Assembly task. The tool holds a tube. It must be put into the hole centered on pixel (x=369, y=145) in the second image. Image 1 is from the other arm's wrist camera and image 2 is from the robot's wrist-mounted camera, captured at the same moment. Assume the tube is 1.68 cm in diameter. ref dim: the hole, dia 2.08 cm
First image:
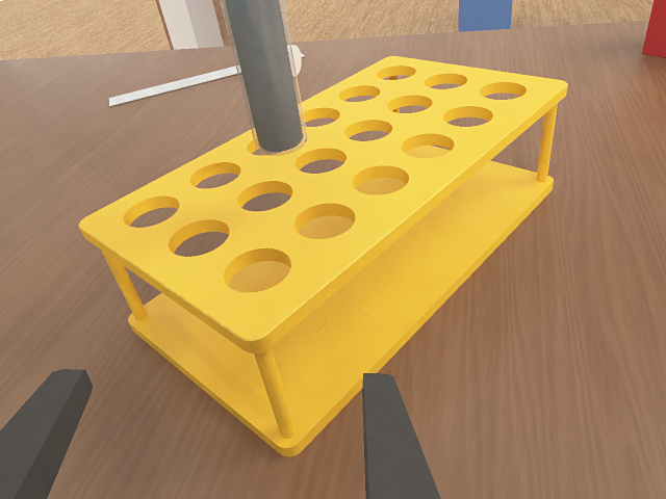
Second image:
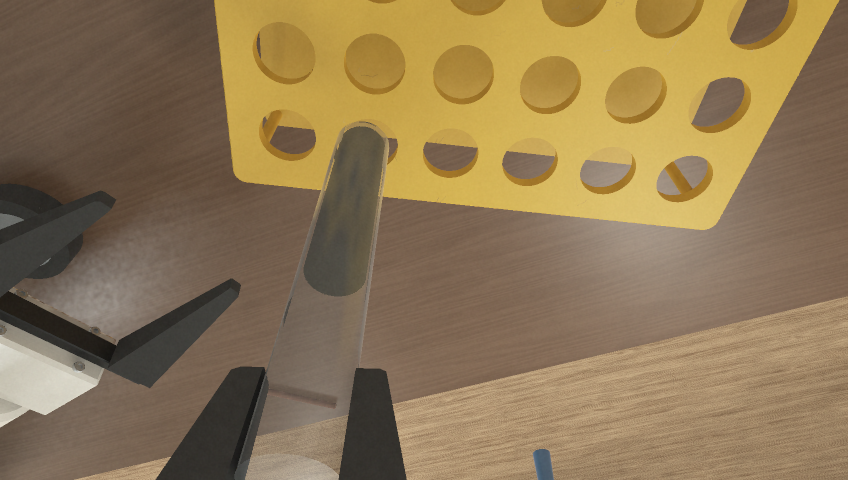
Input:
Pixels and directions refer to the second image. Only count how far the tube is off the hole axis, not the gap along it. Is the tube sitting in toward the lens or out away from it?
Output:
in
